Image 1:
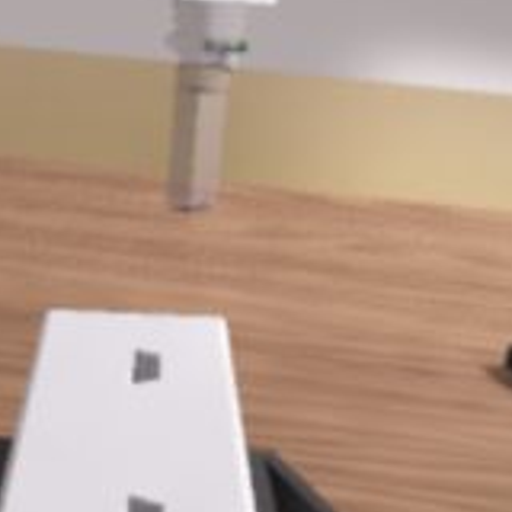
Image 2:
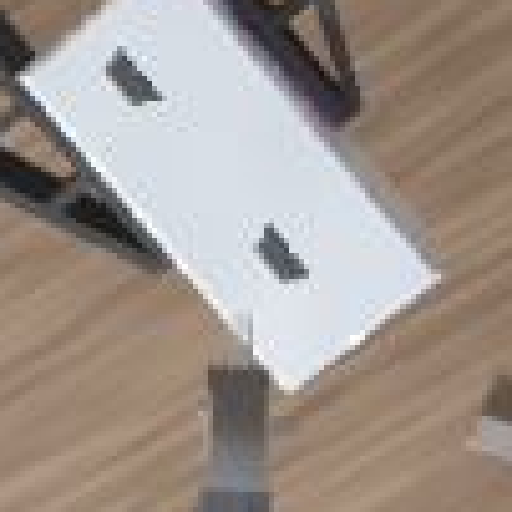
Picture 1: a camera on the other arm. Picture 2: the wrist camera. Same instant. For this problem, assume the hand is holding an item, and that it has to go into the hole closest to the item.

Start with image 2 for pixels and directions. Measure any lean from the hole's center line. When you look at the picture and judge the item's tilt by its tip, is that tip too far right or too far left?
The tip is too far left.
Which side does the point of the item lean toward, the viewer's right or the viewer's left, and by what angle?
The viewer's left, 4.9°
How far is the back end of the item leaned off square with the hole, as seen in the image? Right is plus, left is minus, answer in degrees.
4.9°
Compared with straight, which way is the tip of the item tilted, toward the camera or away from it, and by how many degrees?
Toward the camera, 5.7°
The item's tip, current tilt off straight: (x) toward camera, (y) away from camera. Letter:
x
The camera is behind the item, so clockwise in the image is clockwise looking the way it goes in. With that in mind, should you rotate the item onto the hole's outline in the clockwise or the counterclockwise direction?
Rotate it in the counterclockwise direction.
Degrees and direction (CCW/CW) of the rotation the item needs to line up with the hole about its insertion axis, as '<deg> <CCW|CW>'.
42.1 CCW
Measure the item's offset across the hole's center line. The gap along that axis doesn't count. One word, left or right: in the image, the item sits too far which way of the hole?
left
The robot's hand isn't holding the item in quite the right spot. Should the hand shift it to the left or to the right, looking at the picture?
It should shift it to the right.
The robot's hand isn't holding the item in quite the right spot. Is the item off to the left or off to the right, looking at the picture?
It's off to the left.
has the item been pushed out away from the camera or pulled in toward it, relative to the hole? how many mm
pushed out away from the camera, 4 mm
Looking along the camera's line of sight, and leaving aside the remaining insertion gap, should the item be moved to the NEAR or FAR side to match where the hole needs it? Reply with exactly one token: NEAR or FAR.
NEAR
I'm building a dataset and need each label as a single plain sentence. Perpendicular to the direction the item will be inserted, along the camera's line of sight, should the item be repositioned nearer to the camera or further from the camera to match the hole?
It should be repositioned nearer to the camera.
